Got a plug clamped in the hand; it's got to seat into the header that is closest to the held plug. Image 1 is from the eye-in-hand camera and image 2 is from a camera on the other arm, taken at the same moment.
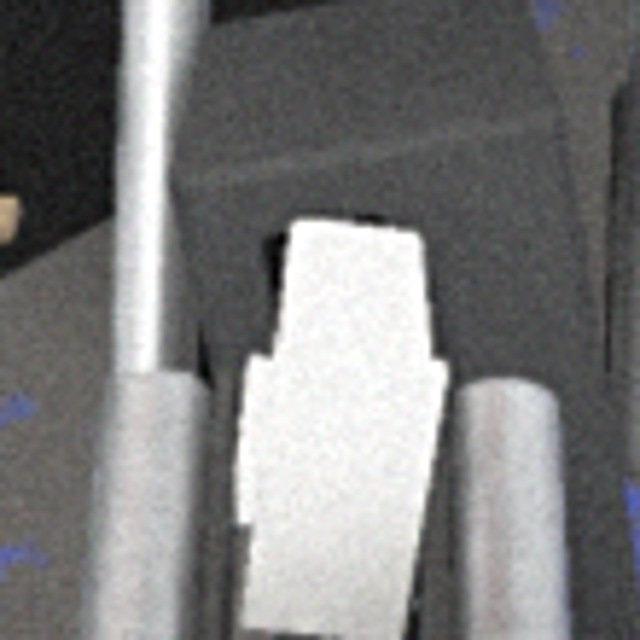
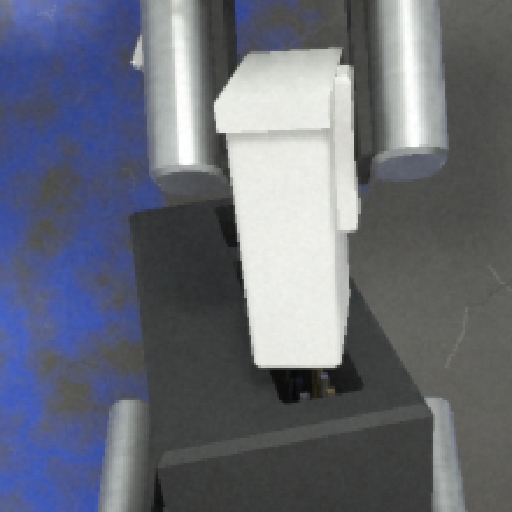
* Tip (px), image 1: [343, 328]
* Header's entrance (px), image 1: [343, 326]
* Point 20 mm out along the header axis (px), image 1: [341, 472]
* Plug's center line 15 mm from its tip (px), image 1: [341, 437]
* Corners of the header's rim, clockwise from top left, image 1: [258, 236], [386, 213], [425, 413], [301, 435]
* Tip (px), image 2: [304, 329]
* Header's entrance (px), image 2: [307, 358]
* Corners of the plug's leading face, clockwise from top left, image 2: [273, 294], [350, 293], [341, 369], [253, 369]
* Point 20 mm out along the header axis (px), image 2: [290, 154]
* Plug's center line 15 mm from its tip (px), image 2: [291, 170]
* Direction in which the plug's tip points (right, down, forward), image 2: [0.08, 0.83, 0.55]
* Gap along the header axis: 4 mm
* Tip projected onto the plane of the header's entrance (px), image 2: [308, 367]
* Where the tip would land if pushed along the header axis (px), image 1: [343, 302]

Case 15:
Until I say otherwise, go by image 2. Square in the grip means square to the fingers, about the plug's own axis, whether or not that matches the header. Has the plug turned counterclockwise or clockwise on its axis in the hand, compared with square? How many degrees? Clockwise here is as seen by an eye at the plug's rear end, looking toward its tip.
Clockwise, 6.3°

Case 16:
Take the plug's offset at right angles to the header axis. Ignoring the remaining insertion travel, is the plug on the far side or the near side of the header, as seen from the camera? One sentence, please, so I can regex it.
It is on the near side.

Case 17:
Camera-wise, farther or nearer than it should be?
Nearer

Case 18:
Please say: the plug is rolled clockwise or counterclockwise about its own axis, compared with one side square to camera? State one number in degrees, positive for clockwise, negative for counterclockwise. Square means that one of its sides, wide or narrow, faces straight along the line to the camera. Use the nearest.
8.5

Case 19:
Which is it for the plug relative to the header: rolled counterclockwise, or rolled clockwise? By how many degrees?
Clockwise, 18.6°

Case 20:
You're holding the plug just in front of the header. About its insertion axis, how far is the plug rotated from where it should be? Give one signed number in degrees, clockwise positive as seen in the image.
+18.6°
